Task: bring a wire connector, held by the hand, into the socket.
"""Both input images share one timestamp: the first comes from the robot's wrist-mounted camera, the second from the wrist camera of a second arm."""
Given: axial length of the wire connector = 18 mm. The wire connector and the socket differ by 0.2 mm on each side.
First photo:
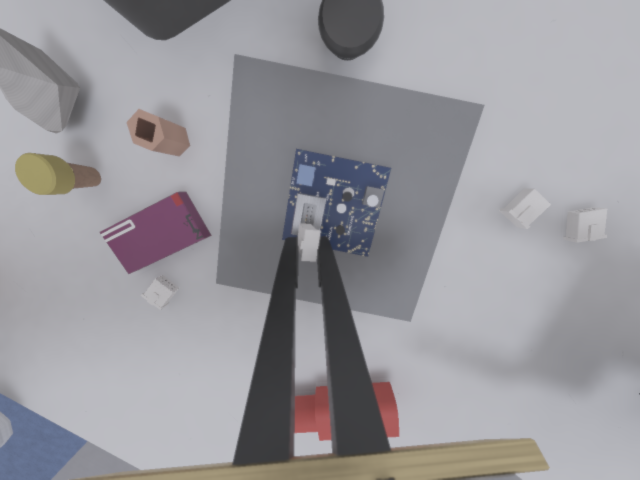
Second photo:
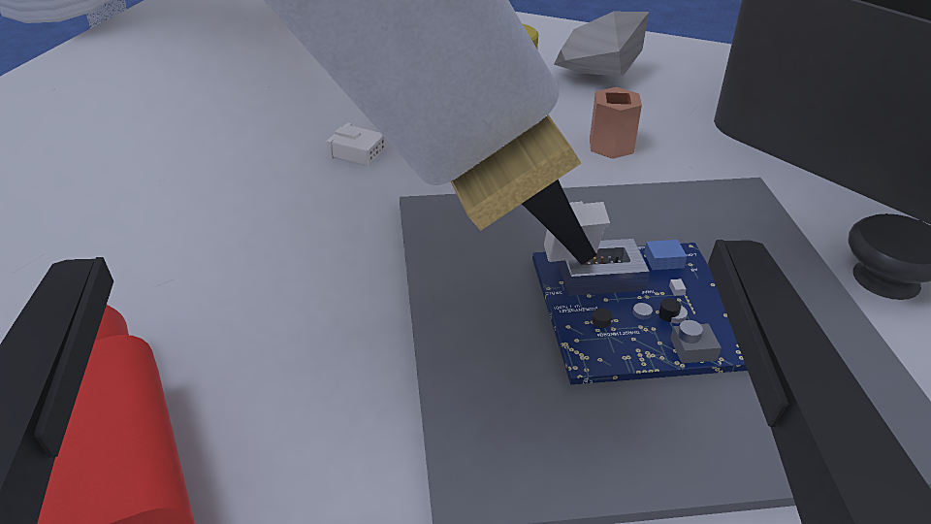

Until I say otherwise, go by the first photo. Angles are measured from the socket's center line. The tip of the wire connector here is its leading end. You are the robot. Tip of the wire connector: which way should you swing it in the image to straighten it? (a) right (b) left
a
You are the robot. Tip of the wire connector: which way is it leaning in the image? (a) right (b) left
b
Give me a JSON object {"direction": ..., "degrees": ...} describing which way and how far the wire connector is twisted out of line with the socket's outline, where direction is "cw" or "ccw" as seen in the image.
{"direction": "ccw", "degrees": 3}
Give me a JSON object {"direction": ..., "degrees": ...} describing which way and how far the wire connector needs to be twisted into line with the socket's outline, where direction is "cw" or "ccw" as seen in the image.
{"direction": "cw", "degrees": 3}
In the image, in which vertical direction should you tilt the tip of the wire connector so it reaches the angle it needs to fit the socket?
Down
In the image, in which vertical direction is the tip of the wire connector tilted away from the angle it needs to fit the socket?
Up
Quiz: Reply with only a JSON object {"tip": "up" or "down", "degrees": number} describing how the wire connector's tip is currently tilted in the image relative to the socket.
{"tip": "up", "degrees": 4}
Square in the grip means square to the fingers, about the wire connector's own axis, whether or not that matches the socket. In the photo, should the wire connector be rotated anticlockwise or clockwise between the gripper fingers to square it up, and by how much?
It should be rotated 9° anticlockwise between the fingers.
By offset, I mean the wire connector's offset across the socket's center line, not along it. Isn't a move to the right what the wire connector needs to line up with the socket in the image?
Yes
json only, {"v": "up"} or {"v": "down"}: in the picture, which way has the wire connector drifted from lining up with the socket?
{"v": "down"}
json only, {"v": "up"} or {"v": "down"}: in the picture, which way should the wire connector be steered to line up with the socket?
{"v": "up"}
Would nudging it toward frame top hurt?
No
